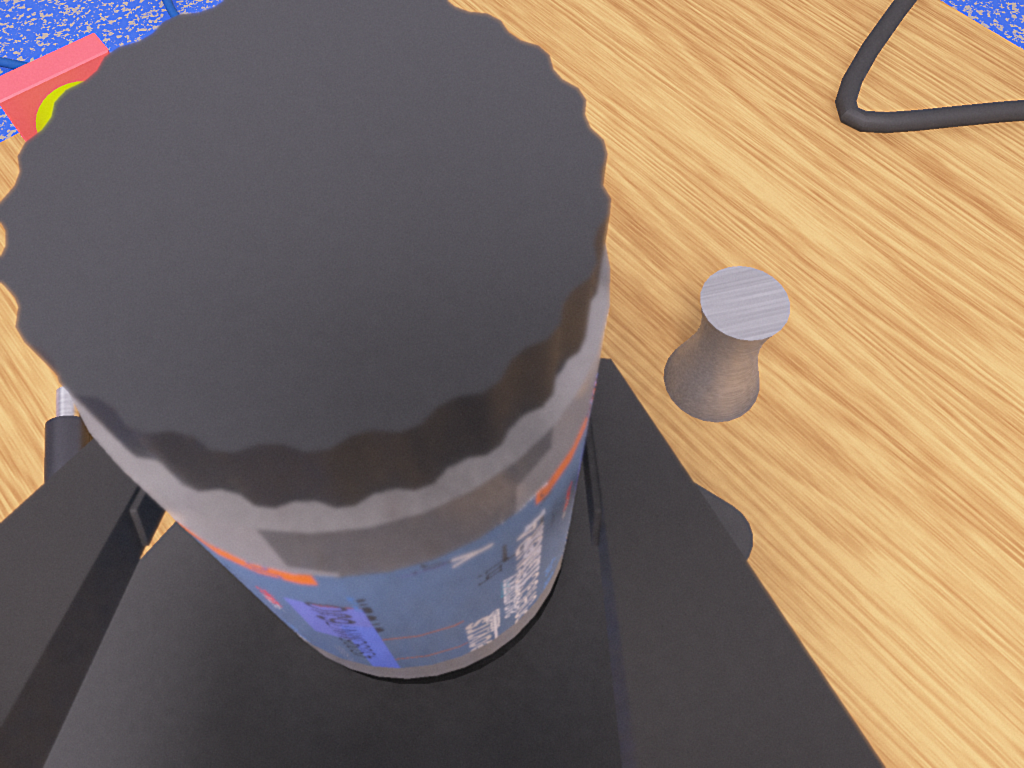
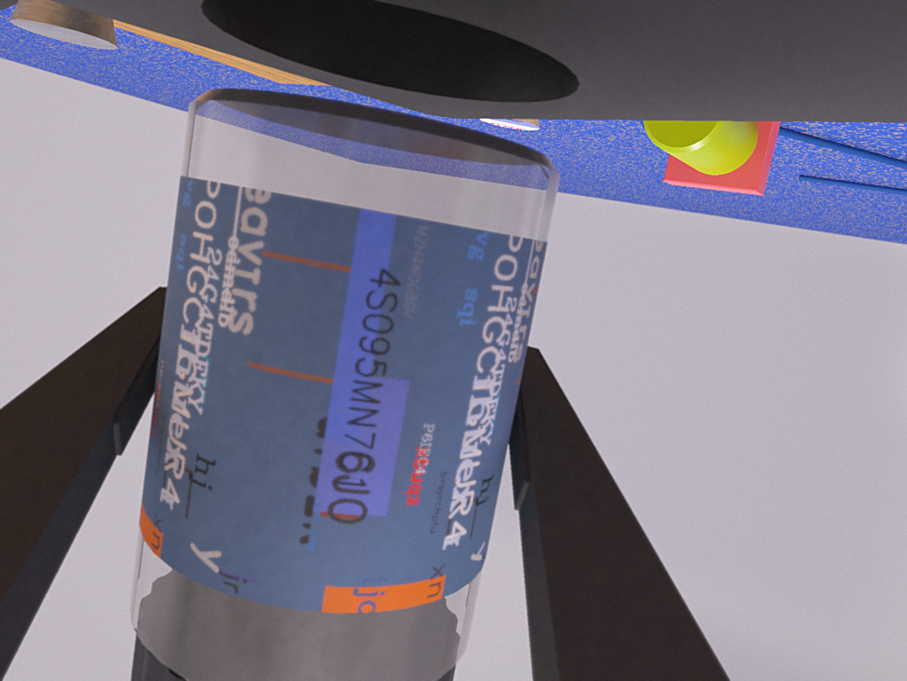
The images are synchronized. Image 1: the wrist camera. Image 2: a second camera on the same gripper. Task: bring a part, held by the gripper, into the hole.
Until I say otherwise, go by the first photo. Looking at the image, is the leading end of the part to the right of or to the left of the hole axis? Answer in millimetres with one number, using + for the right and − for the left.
-0.5
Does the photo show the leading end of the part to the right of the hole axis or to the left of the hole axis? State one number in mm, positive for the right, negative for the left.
-0.5
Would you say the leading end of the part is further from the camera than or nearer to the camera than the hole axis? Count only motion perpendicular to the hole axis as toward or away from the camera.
Nearer
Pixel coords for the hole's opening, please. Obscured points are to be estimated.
(421, 533)
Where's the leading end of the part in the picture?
(415, 521)
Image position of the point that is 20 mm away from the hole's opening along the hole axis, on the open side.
(410, 497)
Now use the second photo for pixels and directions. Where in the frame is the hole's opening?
(395, 56)
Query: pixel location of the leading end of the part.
(382, 132)
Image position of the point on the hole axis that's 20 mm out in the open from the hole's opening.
(374, 186)
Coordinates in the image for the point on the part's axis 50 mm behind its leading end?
(333, 439)
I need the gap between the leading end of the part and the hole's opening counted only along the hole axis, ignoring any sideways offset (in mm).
11.7 mm
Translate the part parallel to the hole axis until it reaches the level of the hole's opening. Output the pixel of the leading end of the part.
(394, 54)
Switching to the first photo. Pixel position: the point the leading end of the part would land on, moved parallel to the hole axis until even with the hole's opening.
(421, 541)
